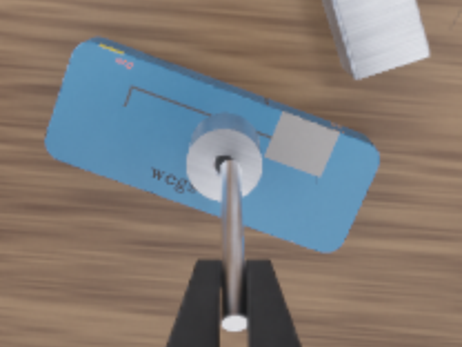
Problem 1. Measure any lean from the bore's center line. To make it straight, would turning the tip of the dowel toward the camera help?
No
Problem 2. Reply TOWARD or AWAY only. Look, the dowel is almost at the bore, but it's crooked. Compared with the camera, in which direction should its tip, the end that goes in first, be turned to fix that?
AWAY
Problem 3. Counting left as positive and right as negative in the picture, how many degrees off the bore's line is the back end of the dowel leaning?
-2°
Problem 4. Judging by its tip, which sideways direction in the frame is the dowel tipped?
Left
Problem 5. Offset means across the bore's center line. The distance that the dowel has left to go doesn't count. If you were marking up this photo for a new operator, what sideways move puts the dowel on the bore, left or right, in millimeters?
Left, 1.6 mm
